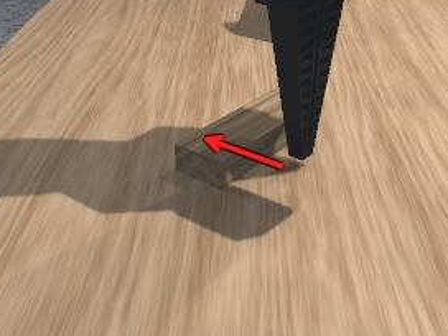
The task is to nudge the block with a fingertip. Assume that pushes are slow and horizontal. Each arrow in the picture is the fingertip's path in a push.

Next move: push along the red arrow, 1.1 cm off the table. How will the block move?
It slides, and turns clockwise by about 40° (seen from above).
